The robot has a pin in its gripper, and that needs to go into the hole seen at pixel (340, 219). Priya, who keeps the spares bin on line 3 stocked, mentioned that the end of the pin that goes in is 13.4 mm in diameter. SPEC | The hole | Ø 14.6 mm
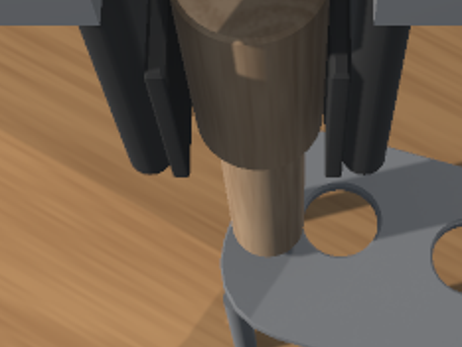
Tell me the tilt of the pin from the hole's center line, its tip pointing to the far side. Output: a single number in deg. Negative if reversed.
0.7

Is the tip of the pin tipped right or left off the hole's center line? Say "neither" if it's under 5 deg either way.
neither

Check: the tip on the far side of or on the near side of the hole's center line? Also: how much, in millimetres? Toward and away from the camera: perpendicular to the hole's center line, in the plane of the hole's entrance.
Near side, 2.4 mm

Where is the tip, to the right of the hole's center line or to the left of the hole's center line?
Left

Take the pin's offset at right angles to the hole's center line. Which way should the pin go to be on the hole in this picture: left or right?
right
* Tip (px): [268, 223]
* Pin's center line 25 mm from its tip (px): [263, 162]
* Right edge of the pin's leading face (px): [303, 224]
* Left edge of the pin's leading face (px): [232, 223]
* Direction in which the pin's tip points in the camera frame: [0.00, 0.25, 0.97]
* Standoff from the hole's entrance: 3.2 mm
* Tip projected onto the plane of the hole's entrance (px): [268, 230]
